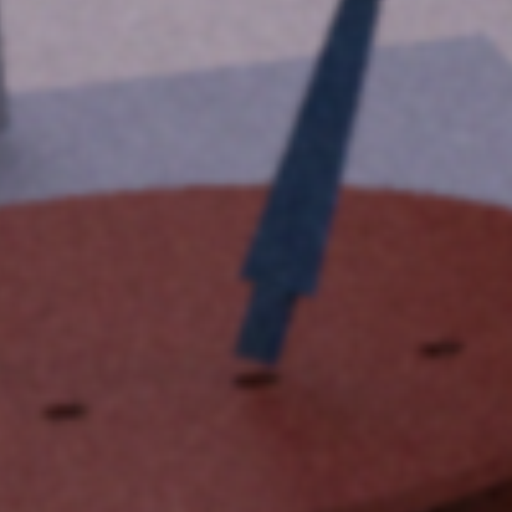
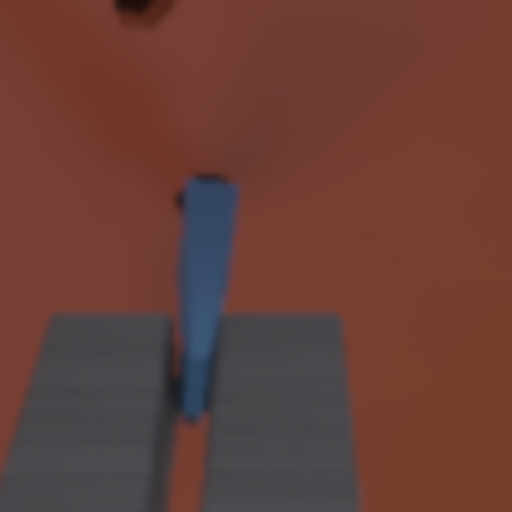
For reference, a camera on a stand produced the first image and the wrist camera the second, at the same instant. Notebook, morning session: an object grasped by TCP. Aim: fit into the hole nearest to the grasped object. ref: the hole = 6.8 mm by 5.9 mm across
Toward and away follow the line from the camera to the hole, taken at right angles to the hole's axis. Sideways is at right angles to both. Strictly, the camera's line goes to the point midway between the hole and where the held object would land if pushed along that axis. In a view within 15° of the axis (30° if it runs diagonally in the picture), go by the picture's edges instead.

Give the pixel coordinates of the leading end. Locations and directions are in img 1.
(254, 362)
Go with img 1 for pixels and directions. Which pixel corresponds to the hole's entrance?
(255, 380)
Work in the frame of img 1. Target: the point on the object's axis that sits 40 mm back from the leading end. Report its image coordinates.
(346, 51)
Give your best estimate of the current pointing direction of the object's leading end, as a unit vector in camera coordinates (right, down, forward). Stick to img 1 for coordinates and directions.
[-0.26, 0.95, -0.15]
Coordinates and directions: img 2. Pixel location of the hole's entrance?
(204, 200)
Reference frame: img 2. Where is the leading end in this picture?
(209, 211)
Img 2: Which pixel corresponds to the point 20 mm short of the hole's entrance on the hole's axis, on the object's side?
(275, 302)
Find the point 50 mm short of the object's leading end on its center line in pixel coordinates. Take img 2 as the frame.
(200, 325)
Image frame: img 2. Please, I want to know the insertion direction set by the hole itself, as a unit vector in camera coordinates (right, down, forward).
[-0.39, -0.56, 0.73]
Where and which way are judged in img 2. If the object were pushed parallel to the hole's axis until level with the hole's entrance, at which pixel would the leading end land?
(202, 200)
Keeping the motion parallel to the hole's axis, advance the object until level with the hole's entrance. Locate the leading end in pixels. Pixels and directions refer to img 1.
(256, 379)
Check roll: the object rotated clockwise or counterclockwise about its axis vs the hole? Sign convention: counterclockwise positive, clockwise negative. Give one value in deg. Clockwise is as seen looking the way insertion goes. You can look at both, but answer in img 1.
-24
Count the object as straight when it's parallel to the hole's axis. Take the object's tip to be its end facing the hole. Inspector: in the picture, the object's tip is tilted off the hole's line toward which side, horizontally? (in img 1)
Left
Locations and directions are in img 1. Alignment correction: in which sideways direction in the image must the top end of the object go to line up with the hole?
Left
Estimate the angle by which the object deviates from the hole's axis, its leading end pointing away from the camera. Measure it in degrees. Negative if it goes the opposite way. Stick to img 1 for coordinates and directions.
-19
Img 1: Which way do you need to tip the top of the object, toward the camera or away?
toward
